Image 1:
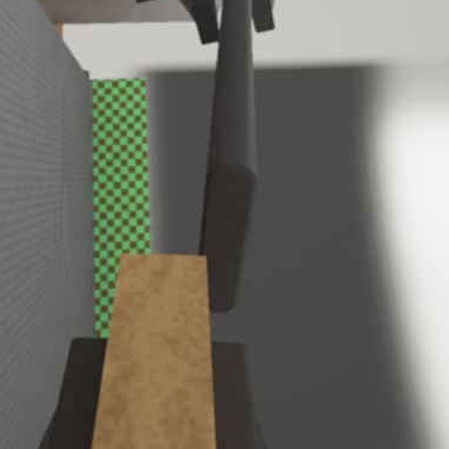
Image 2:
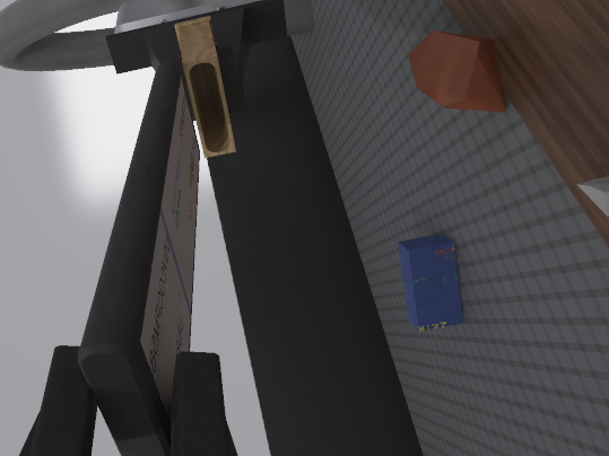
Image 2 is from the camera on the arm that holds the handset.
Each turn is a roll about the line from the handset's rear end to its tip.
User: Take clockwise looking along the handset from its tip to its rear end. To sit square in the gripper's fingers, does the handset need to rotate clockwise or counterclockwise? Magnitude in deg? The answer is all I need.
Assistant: Counterclockwise, 17°

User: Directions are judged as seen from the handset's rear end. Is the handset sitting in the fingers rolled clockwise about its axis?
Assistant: No

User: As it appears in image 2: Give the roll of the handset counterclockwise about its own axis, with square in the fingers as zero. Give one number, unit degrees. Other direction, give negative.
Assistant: 17
